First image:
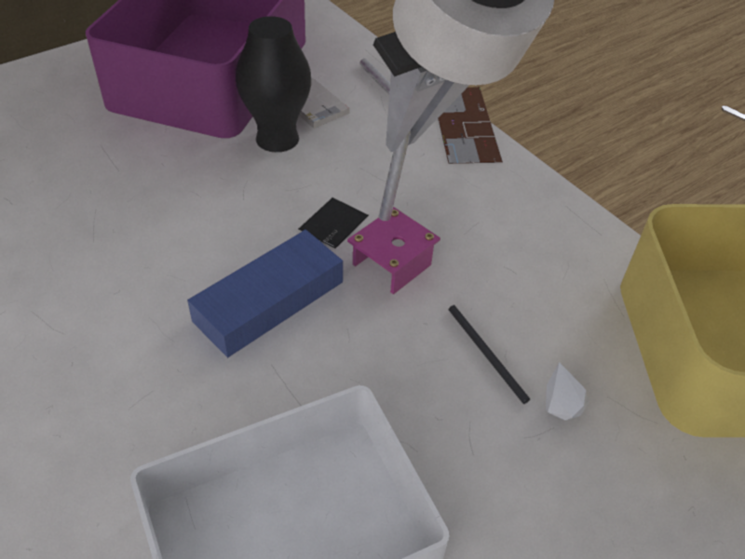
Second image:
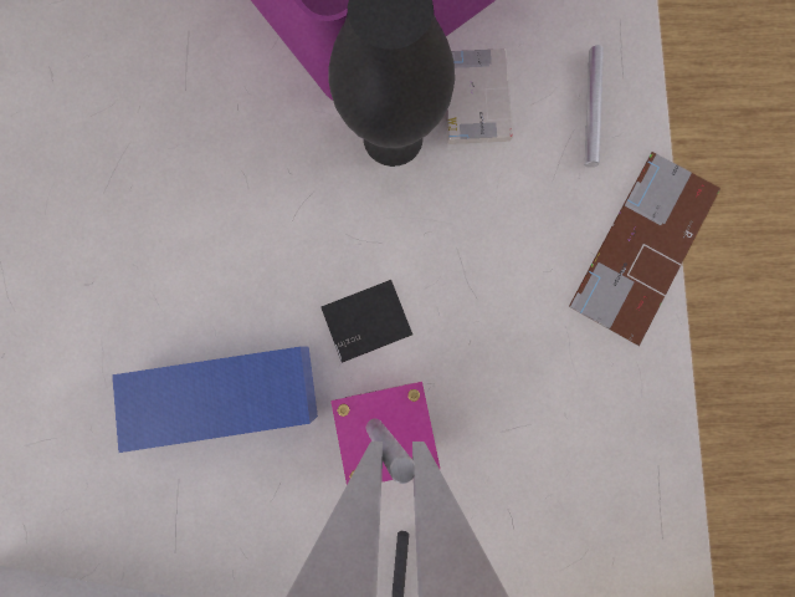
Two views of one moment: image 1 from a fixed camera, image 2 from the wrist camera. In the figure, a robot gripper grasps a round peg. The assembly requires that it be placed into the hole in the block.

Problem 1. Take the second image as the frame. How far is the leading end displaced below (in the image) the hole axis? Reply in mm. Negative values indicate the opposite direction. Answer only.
-10.5
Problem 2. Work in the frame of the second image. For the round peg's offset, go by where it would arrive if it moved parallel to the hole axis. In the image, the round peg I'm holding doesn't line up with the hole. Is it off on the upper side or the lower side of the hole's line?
upper
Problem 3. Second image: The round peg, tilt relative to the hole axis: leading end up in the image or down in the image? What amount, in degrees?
0°
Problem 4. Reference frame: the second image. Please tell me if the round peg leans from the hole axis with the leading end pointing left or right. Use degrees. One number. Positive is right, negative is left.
-10
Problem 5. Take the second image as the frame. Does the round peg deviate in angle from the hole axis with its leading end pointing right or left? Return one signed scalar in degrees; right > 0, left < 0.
-10
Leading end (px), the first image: (384, 217)
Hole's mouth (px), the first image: (398, 241)
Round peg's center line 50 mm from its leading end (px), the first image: (399, 154)
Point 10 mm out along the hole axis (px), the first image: (399, 230)
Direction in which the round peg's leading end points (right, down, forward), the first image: [-0.17, 0.73, 0.66]
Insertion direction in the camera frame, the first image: [-0.04, 0.67, 0.74]
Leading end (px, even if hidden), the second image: (374, 427)
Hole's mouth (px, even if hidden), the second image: (386, 443)
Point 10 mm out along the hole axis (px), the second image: (386, 447)
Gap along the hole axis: 16.1 mm
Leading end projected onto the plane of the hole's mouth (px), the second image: (376, 421)
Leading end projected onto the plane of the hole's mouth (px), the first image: (383, 235)
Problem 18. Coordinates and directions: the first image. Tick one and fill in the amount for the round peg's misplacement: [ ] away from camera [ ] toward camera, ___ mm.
Away from camera, 4.9 mm
